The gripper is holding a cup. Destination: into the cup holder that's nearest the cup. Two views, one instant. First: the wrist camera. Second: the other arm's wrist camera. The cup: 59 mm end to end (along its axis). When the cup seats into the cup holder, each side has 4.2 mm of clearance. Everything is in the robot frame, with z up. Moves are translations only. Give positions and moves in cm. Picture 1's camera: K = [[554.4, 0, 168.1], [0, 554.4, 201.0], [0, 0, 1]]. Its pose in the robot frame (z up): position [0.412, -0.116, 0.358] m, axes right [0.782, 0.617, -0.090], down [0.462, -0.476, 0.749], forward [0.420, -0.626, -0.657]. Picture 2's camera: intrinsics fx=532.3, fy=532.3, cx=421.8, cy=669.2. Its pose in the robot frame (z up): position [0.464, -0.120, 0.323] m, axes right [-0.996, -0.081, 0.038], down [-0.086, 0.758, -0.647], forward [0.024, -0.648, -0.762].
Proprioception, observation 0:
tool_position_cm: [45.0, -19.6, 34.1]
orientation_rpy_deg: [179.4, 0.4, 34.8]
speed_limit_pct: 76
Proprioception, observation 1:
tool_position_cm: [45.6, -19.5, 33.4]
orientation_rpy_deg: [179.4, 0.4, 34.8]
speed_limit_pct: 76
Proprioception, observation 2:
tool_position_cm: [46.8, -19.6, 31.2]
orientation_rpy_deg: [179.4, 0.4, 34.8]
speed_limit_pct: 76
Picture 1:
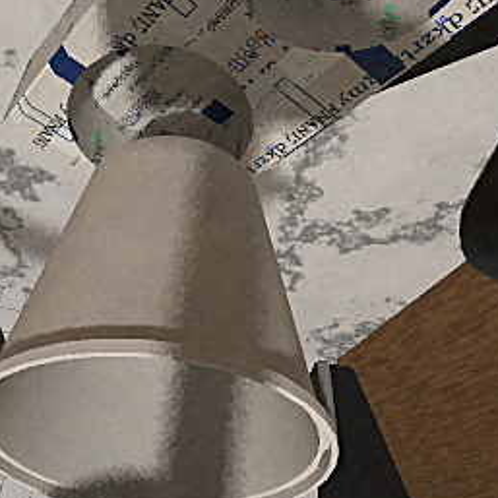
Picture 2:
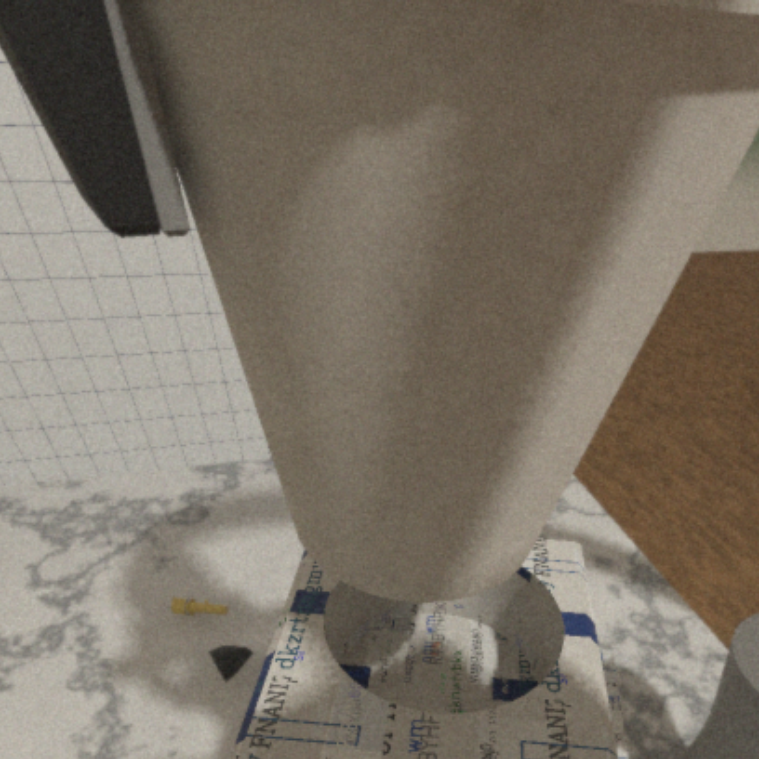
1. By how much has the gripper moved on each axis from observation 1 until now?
[1.2, -0.1, -2.2]
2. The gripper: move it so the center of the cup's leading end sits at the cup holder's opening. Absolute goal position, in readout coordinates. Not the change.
[46.2, -19.7, 28.8]
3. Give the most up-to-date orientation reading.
[179.4, 0.4, 34.8]
